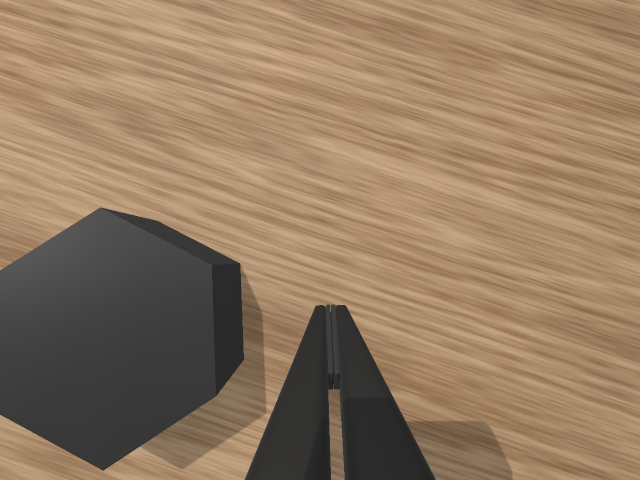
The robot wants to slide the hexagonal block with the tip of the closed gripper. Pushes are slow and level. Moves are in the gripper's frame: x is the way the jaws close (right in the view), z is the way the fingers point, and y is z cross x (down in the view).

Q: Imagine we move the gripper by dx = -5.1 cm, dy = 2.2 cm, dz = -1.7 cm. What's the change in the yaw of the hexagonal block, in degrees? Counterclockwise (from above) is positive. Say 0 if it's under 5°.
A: -27
